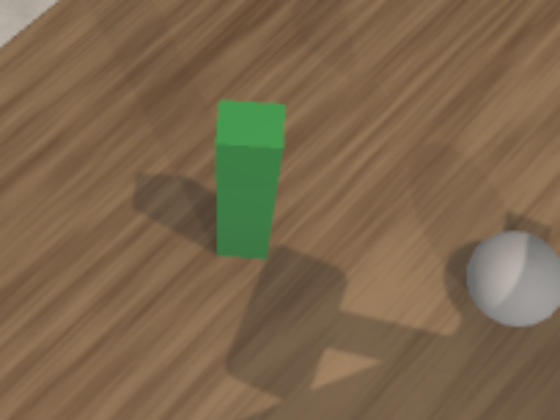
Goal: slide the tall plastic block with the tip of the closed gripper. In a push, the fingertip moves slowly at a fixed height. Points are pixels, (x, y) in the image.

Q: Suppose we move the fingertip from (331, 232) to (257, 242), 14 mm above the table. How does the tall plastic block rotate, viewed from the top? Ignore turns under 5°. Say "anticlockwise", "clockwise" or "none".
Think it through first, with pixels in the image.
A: In the image, it goes mostly left.
The center of mass is at (246, 190). Projected to the push's height, it's at (243, 229).
The push's line passes below the center of mass.
Pushing left, below the center of mass, turns it clockwise.
Answer: clockwise
